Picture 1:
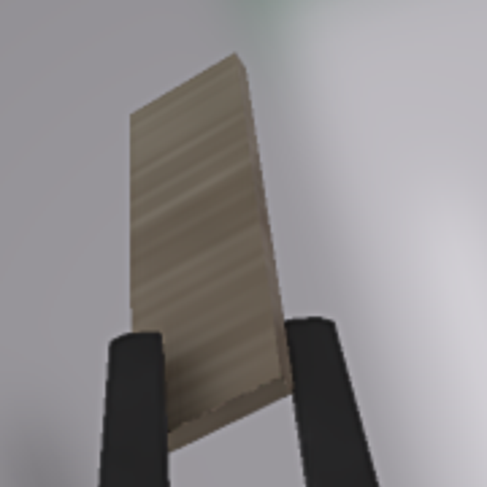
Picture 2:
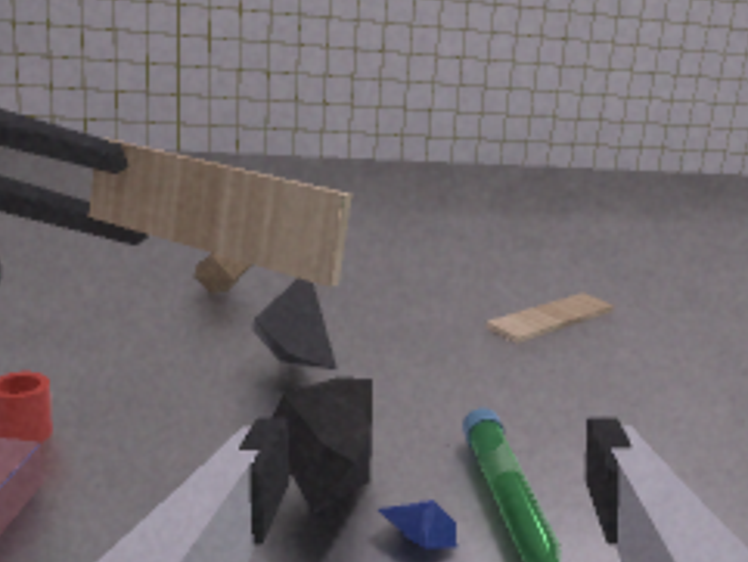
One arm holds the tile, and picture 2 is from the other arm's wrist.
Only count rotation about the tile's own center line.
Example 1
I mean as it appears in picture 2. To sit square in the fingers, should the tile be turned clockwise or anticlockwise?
anticlockwise

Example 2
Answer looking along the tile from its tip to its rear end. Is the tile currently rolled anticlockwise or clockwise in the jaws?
clockwise
